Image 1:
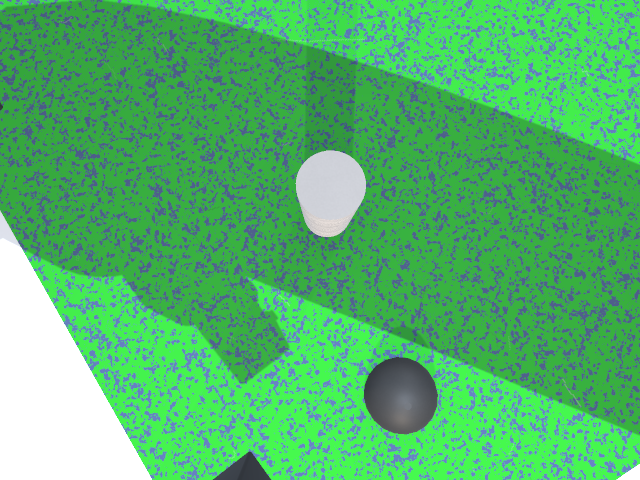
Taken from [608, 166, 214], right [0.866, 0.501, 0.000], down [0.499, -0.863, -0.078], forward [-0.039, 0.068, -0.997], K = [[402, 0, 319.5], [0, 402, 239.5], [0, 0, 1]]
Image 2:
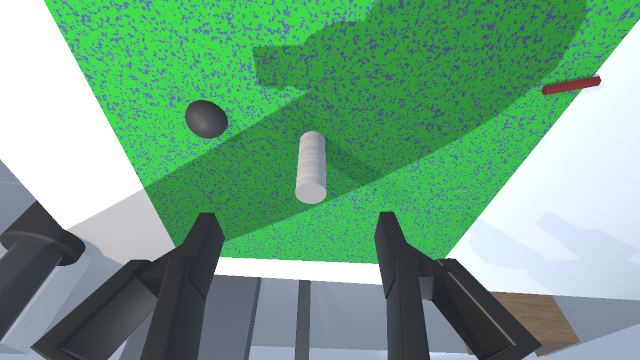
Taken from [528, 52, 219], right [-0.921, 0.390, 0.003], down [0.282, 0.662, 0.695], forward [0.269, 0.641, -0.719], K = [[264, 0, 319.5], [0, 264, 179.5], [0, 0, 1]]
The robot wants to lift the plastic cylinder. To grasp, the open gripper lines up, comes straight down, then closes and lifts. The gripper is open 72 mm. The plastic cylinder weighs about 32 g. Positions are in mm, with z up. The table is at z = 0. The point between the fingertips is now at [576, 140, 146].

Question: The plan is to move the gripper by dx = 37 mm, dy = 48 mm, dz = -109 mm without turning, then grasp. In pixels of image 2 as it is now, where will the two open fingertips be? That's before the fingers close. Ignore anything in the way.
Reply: [252, 166] and [331, 166]

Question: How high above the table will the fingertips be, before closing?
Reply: 38 mm

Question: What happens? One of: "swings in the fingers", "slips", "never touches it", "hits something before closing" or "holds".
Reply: holds
